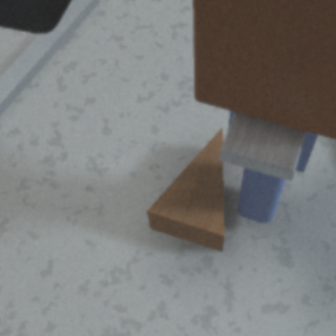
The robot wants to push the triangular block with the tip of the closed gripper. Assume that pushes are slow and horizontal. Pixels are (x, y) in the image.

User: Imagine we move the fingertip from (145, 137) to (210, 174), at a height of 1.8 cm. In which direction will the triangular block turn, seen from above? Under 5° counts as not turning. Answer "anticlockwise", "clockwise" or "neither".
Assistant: clockwise
